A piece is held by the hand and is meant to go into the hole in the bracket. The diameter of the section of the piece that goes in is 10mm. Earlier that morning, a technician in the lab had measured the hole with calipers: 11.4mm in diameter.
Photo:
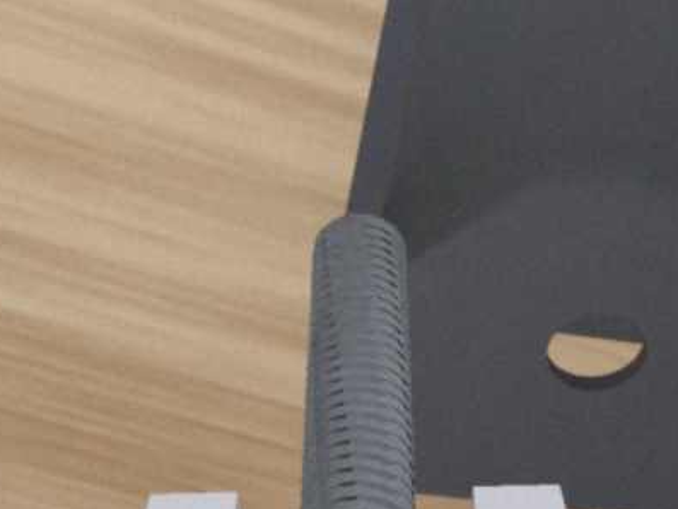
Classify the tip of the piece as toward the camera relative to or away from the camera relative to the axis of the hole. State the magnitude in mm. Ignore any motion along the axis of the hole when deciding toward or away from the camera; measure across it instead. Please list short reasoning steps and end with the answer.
Tip at (359, 248), hole at (597, 352)
Gap along the axis ≈ 0.2 mm
Pushed straight in, it lands at (359, 247)
Its miss has a component of 129.0 px toward the camera
Scale that way ≈ 7.16 px/mm
Offset = 129.0 / 7.16 = 18.0 mm
Answer: Toward, 18.0 mm
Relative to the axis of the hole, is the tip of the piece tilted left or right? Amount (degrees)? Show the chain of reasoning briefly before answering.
Tip at (359, 248)
30 mm back along its center line: (358, 449)
If it were straight, that would be at (358, 449)
The difference has a component of 0.0 px right
At about 11.19 px/mm, that's 0.0 / 11.19 = 0.0 mm
Its tail end leans asin(0.0 / 30) = 0° that way
Answer: 0 degrees
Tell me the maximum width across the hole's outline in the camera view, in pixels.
101 px
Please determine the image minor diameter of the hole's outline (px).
76 px
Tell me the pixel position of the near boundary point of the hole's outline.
(595, 314)
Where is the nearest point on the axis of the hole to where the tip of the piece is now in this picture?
(597, 353)
